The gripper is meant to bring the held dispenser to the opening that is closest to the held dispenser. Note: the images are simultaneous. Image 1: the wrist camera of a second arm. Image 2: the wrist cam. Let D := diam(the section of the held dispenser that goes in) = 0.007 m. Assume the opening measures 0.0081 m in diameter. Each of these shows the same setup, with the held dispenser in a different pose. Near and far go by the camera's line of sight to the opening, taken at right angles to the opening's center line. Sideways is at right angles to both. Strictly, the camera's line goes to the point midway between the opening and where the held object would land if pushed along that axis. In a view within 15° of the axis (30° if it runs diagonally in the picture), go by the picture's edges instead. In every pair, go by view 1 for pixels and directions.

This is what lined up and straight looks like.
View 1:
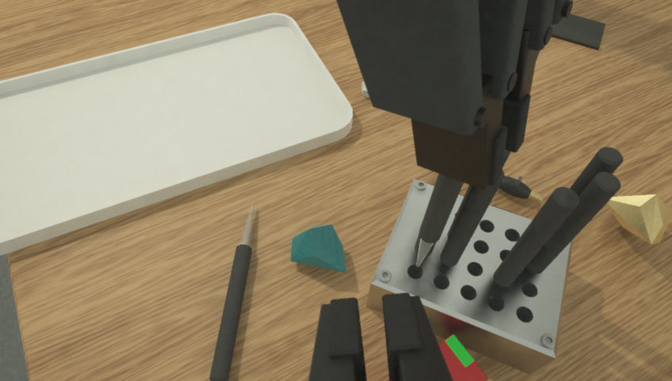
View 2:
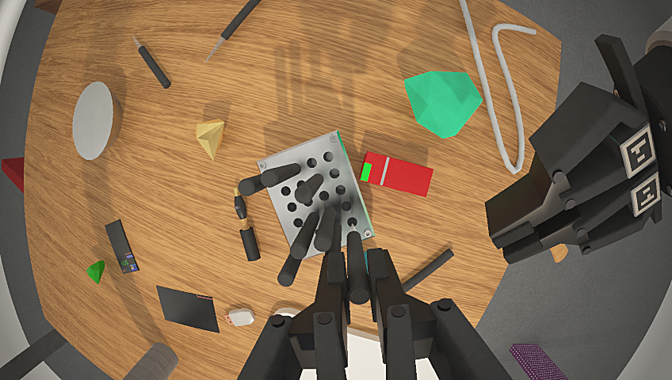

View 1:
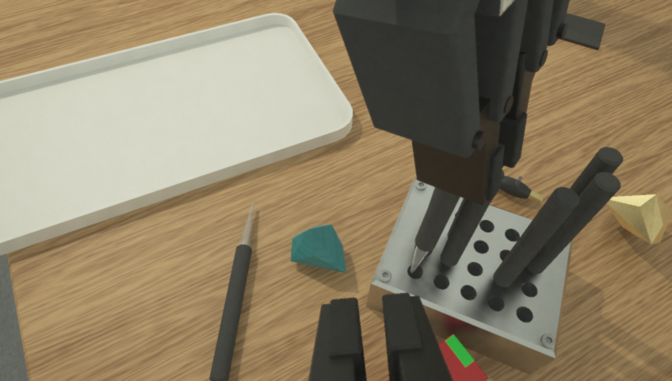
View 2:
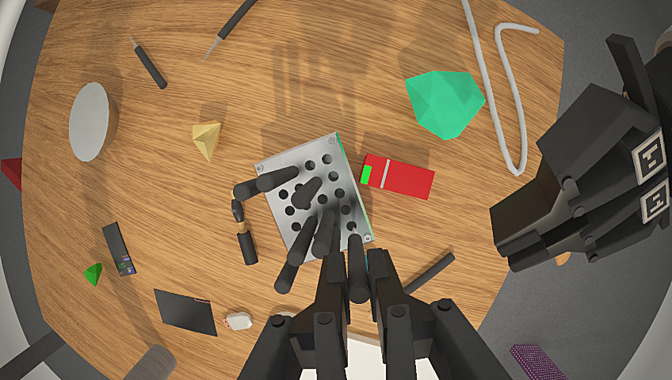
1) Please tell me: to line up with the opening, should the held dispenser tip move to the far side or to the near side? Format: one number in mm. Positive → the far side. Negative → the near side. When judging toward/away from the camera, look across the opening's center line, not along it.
1.3

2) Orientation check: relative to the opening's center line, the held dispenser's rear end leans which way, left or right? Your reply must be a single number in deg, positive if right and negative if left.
2
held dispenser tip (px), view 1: [411, 271]
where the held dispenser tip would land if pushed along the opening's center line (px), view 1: [411, 272]
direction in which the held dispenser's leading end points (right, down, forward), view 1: [-0.05, 0.56, 0.83]

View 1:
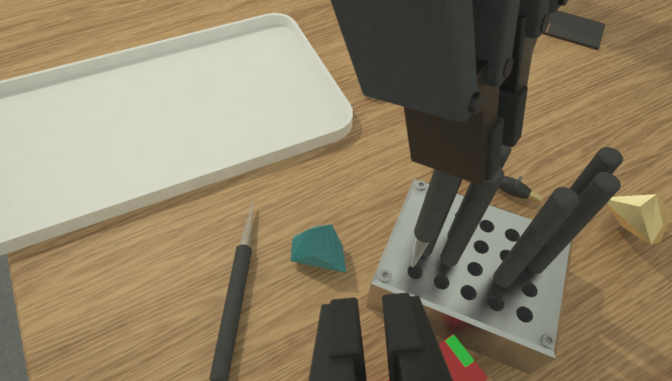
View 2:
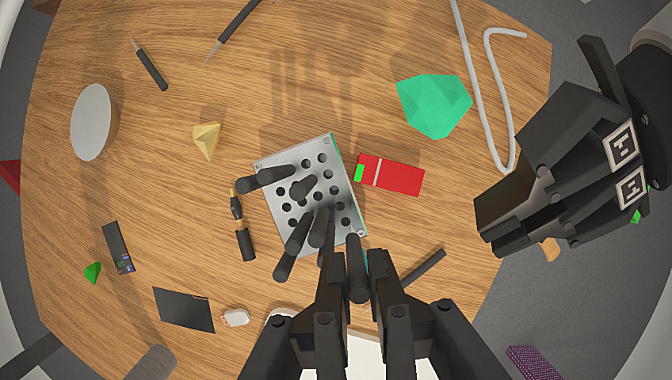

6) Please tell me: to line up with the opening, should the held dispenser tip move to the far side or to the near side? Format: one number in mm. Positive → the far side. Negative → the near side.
3.5

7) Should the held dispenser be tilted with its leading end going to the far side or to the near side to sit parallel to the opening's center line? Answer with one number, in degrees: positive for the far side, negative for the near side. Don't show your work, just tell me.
1

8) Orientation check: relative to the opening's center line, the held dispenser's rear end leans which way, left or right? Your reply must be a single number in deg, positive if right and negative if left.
0
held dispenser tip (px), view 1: [412, 266]
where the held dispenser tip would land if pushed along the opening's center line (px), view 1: [409, 276]
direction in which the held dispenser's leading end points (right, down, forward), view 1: [-0.02, 0.57, 0.82]
